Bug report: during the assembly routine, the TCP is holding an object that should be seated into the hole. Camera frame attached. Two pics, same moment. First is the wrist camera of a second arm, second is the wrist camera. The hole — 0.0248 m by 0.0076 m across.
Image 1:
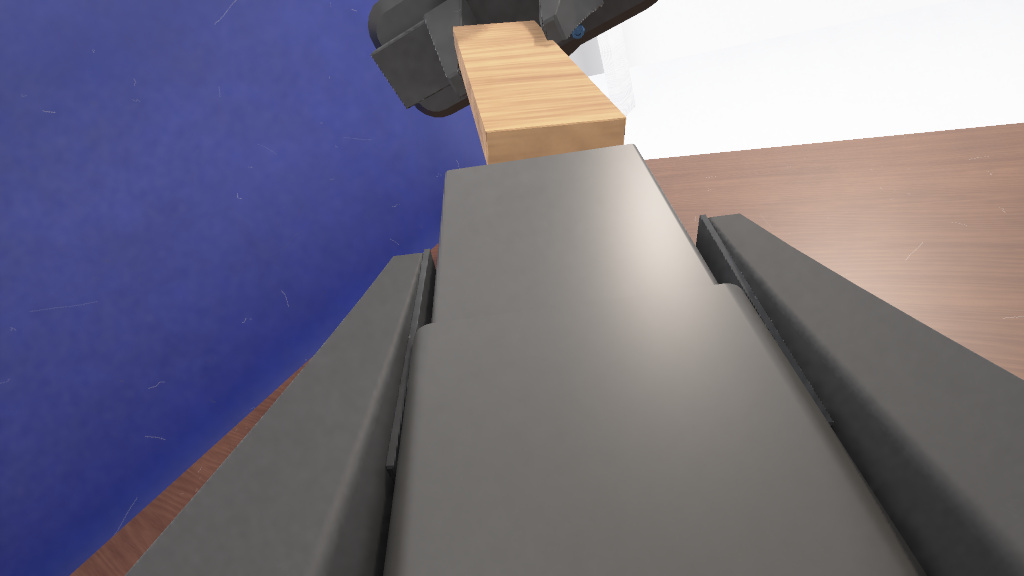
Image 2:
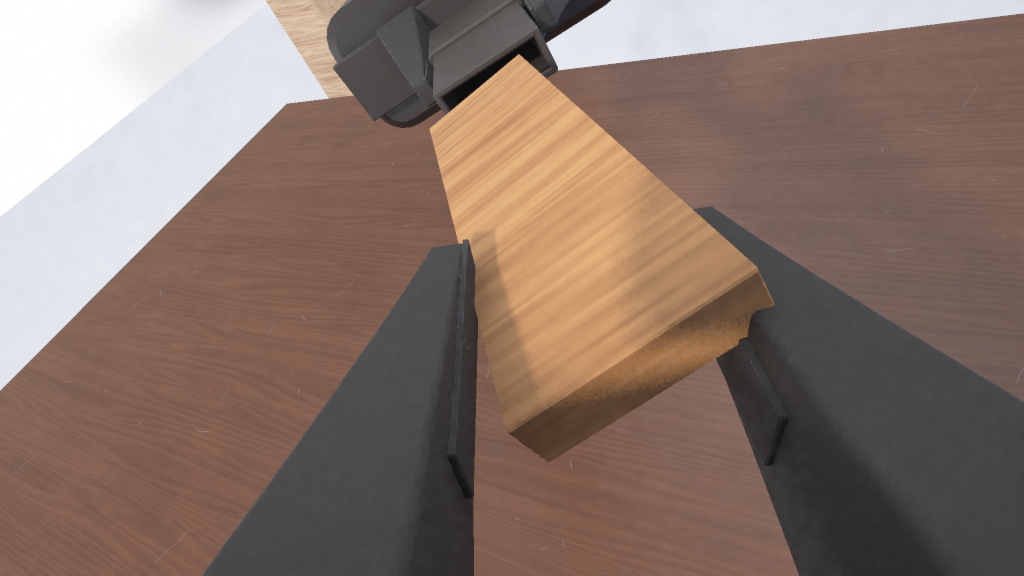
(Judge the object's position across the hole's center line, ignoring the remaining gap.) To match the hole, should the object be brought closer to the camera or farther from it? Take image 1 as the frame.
Farther
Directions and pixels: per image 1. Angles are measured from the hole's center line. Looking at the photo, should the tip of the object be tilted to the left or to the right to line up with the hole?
To the left.
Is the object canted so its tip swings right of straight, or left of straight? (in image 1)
Right
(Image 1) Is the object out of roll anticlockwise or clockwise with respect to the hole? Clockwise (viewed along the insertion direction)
Anticlockwise
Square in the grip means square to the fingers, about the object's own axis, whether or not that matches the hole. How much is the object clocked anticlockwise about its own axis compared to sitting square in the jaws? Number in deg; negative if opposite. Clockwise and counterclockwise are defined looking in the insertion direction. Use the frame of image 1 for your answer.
26.5
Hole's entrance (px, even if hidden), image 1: [542, 189]
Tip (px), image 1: [556, 143]
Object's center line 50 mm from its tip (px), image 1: [511, 64]
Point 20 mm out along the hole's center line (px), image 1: [531, 136]
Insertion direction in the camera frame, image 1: [0.06, 0.63, -0.77]
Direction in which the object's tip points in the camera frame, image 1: [0.16, 0.61, -0.78]
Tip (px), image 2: [482, 104]
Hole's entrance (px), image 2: [495, 83]
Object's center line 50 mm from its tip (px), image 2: [544, 208]
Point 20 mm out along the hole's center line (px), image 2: [505, 112]
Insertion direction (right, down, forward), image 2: [-0.12, -0.61, 0.78]
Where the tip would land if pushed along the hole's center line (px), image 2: [478, 87]
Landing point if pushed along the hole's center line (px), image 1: [567, 177]
